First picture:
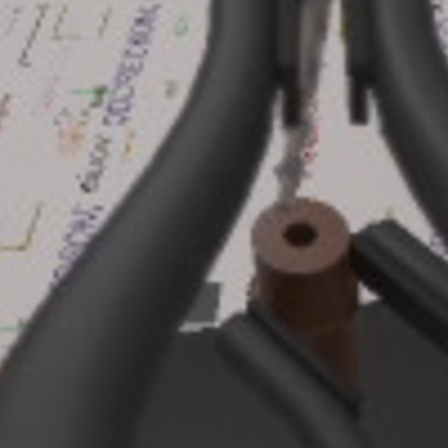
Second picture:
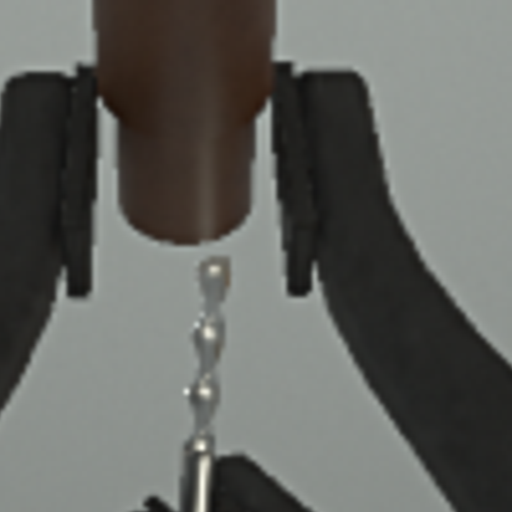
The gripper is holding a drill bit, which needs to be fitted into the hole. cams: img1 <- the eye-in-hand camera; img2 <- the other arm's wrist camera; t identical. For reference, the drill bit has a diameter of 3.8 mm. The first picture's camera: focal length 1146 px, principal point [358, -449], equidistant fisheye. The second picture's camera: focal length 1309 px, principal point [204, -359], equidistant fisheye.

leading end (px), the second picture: [214, 261]
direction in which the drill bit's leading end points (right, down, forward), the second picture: [0.06, -0.97, -0.22]
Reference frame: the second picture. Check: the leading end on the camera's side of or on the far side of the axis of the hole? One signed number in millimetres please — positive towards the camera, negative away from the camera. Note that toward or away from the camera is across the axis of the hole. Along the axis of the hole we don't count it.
0.4
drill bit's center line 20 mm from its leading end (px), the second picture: [203, 390]
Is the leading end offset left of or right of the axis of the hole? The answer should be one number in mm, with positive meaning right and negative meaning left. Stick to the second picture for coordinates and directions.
3.0
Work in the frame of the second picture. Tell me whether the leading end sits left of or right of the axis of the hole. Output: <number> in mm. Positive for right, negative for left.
3.0
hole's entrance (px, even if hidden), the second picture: [185, 197]
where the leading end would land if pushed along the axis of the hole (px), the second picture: [215, 200]
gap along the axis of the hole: 9.4 mm
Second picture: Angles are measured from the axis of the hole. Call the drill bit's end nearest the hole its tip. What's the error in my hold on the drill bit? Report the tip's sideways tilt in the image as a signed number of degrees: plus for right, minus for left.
3°
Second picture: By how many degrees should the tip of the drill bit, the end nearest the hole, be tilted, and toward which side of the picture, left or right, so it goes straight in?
3° to the left
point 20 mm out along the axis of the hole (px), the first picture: [294, 145]
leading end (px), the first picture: [282, 208]
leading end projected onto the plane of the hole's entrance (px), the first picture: [286, 247]
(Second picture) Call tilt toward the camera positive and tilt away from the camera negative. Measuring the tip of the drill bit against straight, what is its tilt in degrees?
-8°
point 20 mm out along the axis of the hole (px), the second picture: [186, 321]
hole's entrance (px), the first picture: [300, 234]
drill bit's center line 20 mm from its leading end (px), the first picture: [296, 119]
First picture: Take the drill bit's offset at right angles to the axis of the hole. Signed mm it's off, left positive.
2.1 mm
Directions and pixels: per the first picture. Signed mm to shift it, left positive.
-2.1 mm
